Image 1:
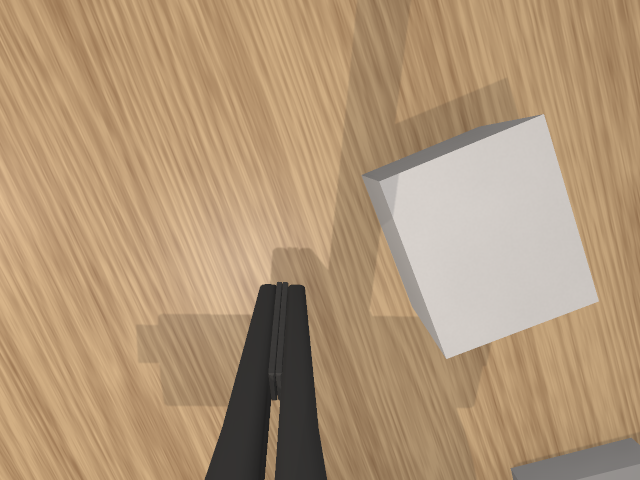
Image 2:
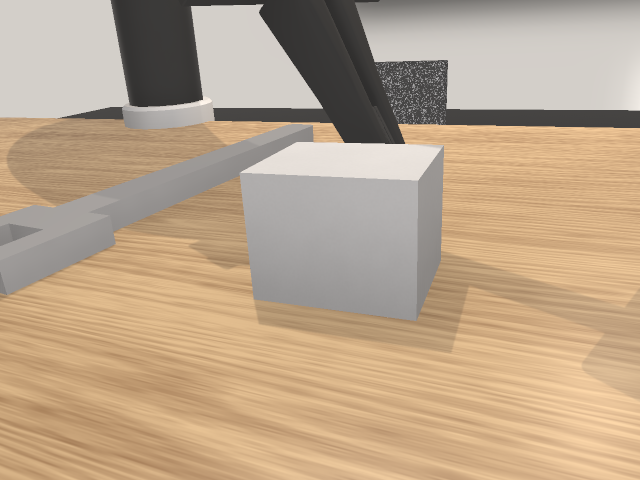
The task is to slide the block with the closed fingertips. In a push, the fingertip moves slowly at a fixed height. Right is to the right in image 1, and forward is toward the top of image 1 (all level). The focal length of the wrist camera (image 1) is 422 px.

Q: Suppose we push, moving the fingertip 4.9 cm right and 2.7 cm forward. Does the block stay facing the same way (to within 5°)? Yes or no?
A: No
